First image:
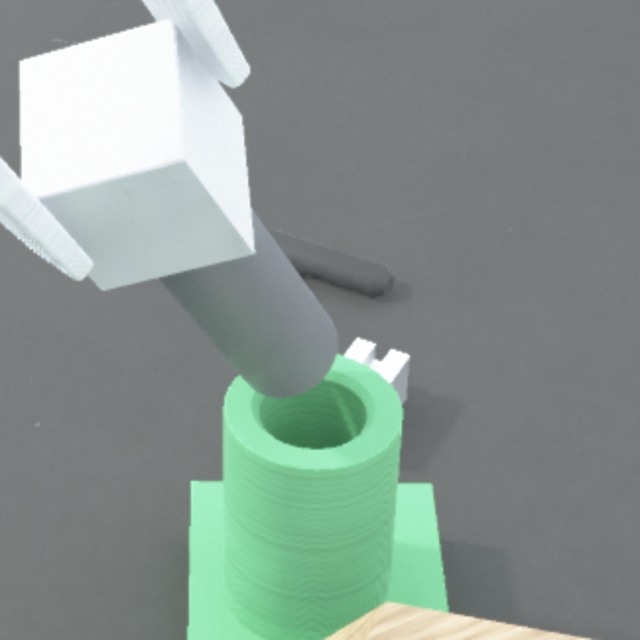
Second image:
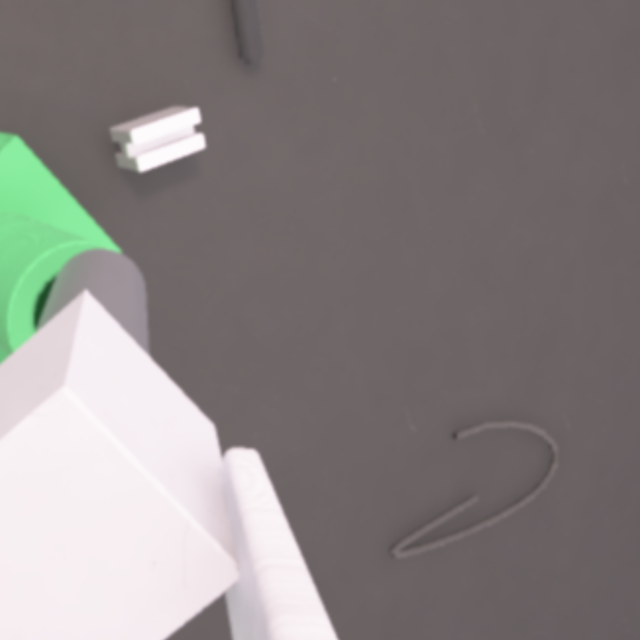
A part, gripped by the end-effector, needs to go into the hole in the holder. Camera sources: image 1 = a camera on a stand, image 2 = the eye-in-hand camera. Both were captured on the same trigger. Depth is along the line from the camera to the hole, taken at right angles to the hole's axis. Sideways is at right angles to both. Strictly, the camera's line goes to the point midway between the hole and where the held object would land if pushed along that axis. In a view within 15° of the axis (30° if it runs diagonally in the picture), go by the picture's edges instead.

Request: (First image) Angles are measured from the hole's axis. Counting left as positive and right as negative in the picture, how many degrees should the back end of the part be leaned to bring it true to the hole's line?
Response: -19.0°
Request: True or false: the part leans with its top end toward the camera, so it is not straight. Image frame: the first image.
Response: True
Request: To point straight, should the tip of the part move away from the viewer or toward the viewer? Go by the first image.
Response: toward
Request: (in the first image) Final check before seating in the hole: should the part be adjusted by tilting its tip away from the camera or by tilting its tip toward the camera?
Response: It should be adjusted by tilting its tip 26.2° toward the camera.
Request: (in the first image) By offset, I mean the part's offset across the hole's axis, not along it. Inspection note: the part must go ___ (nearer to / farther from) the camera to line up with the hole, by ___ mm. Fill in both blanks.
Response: Nearer to, 7 mm
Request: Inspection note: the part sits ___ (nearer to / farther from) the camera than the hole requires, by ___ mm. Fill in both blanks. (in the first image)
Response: Farther from, 7 mm
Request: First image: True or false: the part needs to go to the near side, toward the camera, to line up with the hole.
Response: True
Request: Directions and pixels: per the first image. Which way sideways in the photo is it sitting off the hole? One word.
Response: left
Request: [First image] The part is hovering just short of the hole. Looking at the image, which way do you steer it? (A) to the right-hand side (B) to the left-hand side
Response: A
